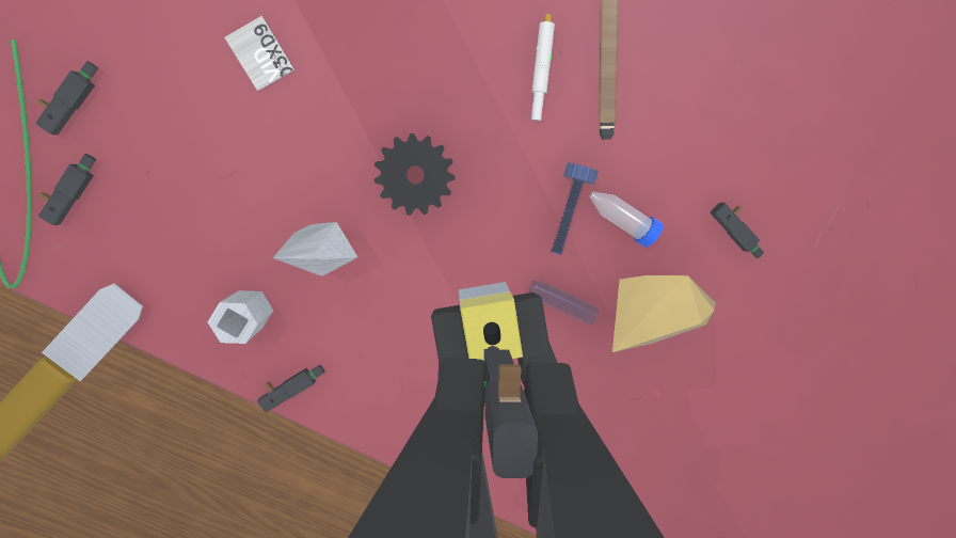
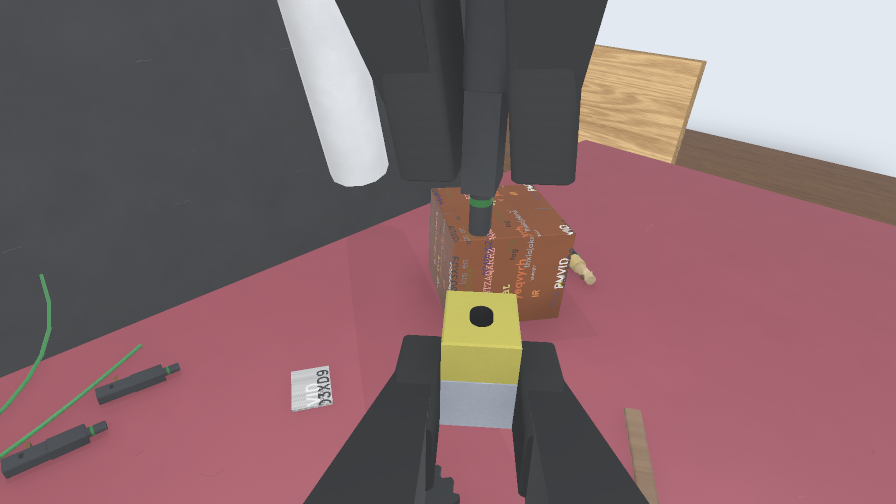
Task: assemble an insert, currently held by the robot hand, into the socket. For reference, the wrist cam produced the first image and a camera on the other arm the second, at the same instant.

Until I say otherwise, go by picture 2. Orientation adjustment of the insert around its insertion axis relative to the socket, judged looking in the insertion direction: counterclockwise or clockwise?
counterclockwise

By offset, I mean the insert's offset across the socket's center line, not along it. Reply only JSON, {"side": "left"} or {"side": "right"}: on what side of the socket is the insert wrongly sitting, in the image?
{"side": "left"}

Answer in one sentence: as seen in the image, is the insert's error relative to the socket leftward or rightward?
Its error is leftward.

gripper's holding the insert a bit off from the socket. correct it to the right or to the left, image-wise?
to the right

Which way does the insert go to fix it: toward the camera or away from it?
Toward the camera, 0.8 mm.

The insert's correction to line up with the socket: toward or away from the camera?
Toward
